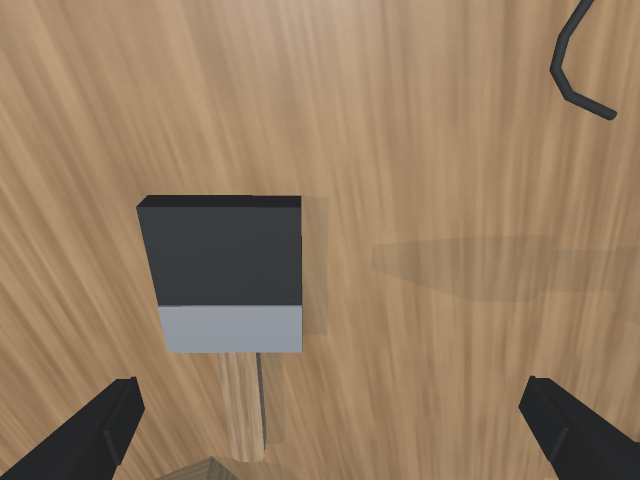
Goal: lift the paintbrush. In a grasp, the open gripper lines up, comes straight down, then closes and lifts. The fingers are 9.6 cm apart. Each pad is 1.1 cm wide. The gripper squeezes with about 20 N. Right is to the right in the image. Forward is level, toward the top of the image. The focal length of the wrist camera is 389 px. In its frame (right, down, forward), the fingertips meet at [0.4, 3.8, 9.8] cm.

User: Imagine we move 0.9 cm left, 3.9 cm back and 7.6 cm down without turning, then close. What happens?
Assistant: A finger hits the paintbrush on the way in.

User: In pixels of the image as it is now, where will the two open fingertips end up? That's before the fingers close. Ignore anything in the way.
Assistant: [202, 318] and [407, 319]
